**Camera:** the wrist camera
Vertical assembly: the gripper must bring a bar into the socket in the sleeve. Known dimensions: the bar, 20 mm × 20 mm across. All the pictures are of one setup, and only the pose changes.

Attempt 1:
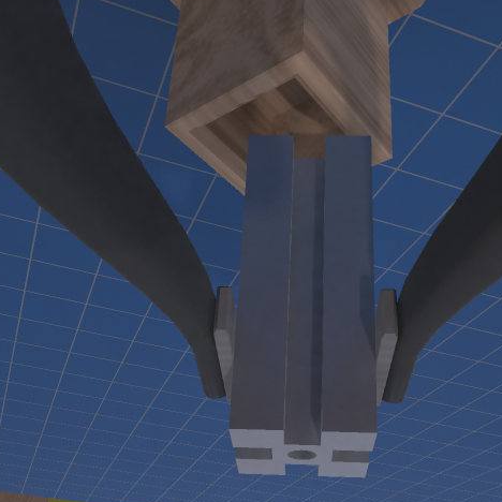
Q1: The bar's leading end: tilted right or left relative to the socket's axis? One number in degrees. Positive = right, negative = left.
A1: 0
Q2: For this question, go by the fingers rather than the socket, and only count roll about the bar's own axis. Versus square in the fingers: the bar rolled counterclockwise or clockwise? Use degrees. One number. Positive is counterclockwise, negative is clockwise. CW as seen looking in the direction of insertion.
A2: 0
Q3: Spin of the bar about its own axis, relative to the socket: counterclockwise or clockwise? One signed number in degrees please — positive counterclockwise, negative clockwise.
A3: -34
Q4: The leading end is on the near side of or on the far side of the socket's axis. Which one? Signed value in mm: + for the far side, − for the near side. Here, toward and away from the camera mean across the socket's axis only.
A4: -3.9
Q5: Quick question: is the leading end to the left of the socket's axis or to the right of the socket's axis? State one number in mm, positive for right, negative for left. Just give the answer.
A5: 5.3
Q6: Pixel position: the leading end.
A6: (308, 175)
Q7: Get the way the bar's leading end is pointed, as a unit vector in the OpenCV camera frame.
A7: [0.05, -0.90, 0.42]

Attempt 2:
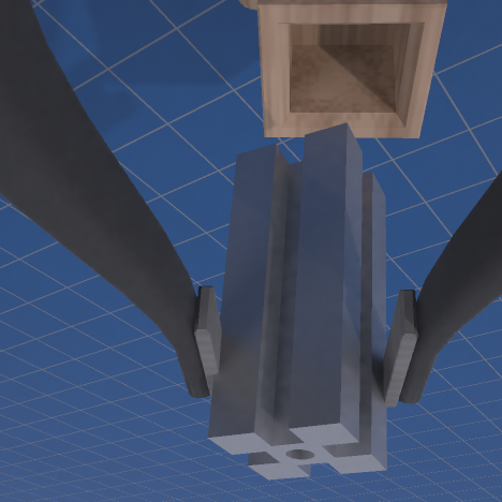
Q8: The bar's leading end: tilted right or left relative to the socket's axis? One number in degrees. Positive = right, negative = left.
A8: 1
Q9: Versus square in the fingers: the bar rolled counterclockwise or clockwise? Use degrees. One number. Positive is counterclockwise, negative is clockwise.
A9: 24
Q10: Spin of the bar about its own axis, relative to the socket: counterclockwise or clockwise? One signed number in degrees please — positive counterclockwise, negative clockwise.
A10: 24
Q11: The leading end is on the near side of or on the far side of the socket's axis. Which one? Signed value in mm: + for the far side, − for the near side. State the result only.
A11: 5.0
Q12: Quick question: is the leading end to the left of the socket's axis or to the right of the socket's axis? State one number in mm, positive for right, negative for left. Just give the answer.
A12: -5.6
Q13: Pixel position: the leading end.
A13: (313, 176)
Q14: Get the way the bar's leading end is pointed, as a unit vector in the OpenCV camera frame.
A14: [0.07, -0.90, 0.43]

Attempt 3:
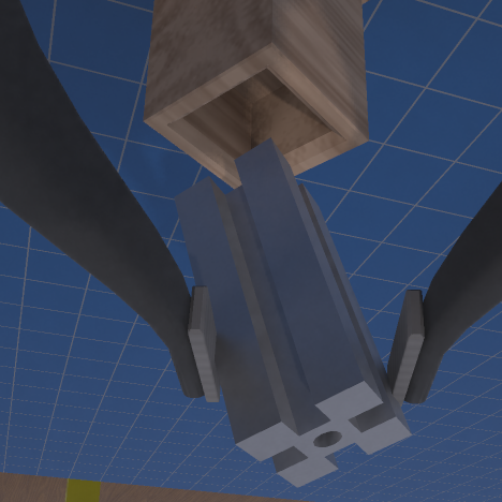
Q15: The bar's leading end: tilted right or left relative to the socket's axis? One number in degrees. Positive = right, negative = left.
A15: -14
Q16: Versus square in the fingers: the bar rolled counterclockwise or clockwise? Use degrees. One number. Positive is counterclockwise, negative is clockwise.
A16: 27
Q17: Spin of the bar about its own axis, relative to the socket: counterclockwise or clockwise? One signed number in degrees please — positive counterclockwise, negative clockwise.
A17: -11
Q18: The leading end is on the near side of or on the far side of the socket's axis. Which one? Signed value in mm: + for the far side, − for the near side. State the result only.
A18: 1.3
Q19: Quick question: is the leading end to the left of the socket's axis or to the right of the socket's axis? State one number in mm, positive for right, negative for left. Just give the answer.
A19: -1.3
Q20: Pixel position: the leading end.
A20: (249, 202)
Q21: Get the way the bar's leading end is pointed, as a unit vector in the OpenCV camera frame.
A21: [-0.23, -0.79, 0.57]

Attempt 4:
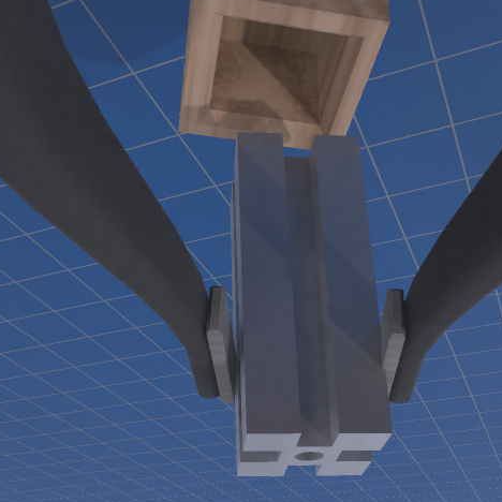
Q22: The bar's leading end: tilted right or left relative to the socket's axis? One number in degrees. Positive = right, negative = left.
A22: -4
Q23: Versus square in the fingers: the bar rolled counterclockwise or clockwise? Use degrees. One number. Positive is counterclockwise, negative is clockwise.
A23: -8
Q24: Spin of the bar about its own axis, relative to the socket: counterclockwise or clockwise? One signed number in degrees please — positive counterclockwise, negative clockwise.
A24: 4
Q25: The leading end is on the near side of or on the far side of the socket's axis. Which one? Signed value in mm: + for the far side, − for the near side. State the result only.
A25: 9.7
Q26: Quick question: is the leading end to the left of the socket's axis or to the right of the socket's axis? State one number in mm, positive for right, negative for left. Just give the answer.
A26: 3.0
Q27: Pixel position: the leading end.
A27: (290, 173)
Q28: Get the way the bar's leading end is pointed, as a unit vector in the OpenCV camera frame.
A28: [-0.04, -0.91, 0.41]

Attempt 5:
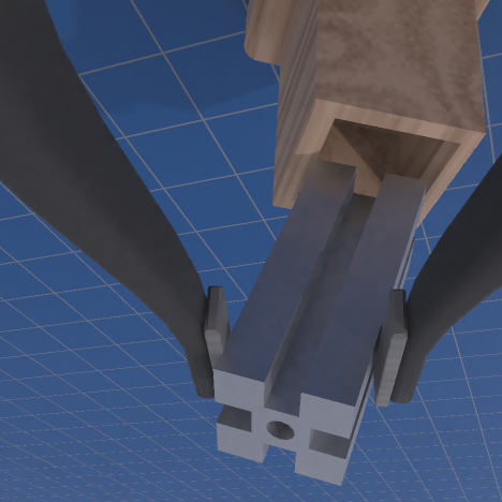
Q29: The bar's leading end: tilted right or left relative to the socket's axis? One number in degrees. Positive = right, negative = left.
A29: 13
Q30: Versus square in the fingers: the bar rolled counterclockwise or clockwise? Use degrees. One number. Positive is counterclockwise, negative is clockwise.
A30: -2
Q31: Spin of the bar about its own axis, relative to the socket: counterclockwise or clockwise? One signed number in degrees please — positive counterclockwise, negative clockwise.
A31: 15
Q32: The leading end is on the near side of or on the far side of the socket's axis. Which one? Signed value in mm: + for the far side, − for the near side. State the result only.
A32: 2.9
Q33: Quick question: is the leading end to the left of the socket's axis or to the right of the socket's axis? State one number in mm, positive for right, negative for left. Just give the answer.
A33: -1.2
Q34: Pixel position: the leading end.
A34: (364, 215)
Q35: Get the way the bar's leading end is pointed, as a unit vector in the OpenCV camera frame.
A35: [0.32, -0.73, 0.61]

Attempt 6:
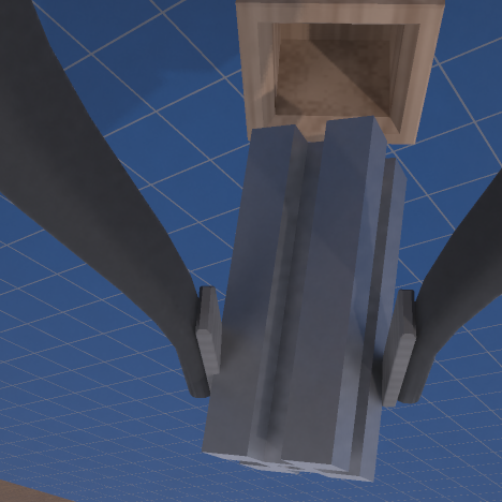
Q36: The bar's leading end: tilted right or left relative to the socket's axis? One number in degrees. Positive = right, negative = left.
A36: 5
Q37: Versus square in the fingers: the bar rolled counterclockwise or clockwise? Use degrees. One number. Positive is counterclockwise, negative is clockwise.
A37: 22
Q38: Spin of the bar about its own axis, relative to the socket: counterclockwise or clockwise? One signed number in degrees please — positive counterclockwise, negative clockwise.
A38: 21
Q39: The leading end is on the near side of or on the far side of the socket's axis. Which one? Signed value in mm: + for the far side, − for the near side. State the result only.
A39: 4.4
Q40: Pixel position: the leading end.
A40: (332, 154)
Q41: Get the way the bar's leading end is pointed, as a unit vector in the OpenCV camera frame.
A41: [0.14, -0.97, 0.20]

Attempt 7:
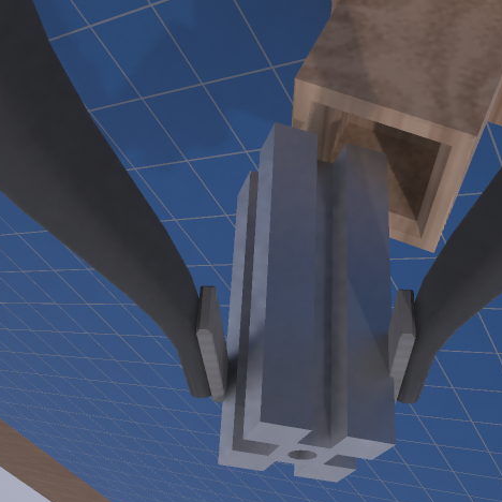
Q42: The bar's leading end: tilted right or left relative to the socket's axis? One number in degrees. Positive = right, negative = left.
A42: -21
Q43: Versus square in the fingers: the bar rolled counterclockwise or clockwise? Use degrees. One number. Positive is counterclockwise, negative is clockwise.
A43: -21
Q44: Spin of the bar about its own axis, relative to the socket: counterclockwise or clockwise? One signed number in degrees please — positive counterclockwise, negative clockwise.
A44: -19
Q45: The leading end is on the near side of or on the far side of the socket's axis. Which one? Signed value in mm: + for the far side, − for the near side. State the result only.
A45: 2.2
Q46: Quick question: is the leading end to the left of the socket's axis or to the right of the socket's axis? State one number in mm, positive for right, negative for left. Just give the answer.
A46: -9.4
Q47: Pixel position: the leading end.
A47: (308, 175)
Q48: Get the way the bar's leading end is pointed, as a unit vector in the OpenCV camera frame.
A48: [0.05, -0.90, 0.42]

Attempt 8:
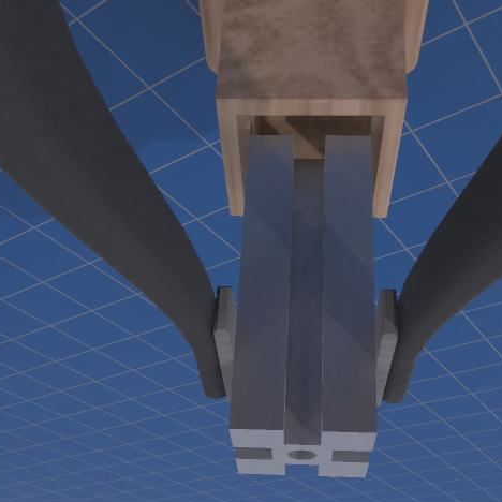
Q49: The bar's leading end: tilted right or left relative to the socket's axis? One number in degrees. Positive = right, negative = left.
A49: 0
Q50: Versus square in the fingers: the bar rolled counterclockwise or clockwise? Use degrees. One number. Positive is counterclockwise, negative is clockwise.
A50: 0
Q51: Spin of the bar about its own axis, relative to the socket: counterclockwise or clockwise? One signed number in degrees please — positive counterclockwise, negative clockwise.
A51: 0
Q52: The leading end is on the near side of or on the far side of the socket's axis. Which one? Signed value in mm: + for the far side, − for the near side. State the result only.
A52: 0.0
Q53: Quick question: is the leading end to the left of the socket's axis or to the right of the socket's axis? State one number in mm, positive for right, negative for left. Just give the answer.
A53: 0.0
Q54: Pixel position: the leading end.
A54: (308, 175)
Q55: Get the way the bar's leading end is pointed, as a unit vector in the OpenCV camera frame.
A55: [0.05, -0.90, 0.42]
